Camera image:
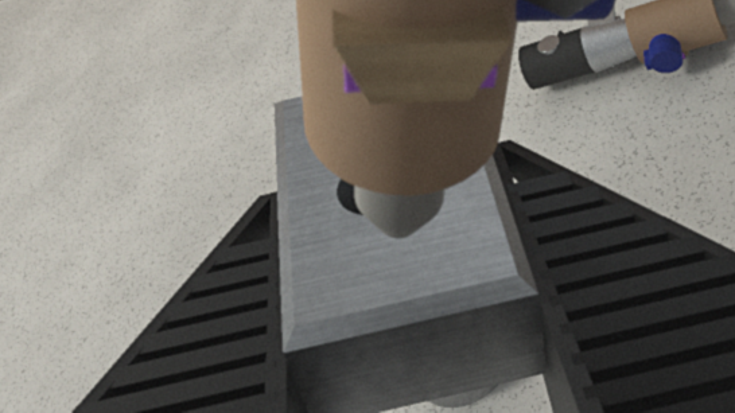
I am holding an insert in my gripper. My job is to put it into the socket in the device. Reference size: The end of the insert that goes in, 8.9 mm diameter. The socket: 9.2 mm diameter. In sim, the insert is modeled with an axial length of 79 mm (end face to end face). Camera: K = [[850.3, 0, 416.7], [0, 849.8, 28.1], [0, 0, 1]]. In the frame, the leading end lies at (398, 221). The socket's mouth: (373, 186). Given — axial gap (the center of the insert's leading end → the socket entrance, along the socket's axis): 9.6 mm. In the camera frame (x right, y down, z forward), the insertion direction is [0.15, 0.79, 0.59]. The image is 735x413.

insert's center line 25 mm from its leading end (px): (406, 40)
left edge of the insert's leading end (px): (378, 224)
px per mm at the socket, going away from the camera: 5.9
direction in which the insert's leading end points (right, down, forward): [-0.04, 0.75, 0.66]
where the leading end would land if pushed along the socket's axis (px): (412, 278)
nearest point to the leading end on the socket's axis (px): (358, 130)
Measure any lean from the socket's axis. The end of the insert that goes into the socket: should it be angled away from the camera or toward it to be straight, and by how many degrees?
Toward the camera, 6°
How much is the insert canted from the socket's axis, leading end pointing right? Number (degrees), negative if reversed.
-10
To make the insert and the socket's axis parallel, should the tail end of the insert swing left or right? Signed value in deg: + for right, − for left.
-10
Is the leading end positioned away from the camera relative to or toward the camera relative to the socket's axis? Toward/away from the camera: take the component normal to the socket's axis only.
toward
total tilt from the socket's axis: 12 degrees
